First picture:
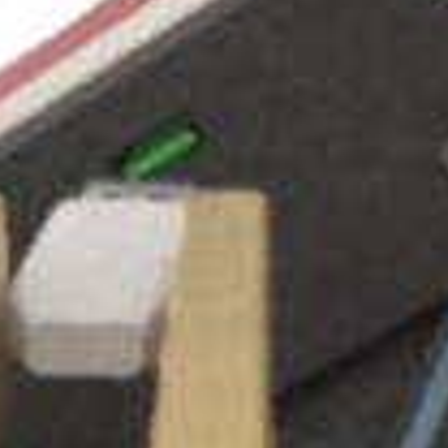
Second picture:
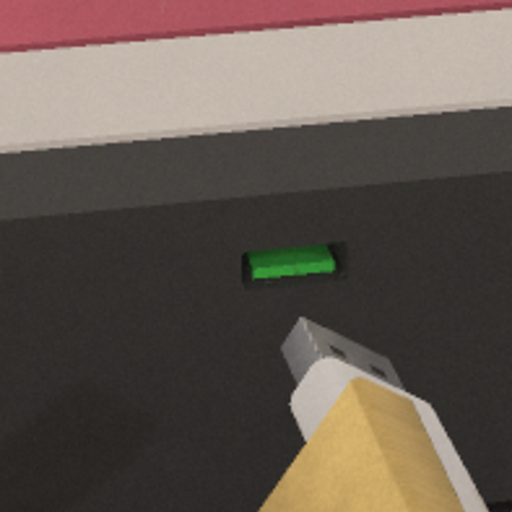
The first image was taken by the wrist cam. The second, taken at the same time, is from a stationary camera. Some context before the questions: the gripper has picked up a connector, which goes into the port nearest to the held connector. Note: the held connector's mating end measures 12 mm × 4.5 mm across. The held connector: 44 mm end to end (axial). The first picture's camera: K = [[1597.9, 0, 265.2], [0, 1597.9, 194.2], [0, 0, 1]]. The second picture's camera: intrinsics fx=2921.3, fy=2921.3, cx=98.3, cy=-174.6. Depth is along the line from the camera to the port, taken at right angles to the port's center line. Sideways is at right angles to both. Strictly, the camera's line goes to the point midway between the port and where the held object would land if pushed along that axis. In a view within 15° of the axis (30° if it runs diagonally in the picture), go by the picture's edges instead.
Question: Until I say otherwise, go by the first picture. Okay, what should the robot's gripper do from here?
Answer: Swing the connector's tail end 2° to the right, pivoting on its tip. Twist it 33° anticlockwise, as seen from its tail end. Then guide it straight in.
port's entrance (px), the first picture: (155, 151)
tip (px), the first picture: (142, 202)
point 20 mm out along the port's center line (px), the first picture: (142, 204)
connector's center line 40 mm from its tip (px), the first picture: (90, 331)
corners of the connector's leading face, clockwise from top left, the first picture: (88, 182), (195, 183), (196, 222), (89, 221)
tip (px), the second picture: (334, 353)
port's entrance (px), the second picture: (294, 266)
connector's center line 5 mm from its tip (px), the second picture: (345, 375)
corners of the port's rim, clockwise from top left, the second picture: (241, 252), (348, 241), (347, 280), (241, 291)
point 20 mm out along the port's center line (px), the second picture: (335, 355)
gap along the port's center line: 19.5 mm
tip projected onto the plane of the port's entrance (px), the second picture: (294, 266)
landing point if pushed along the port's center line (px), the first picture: (155, 151)
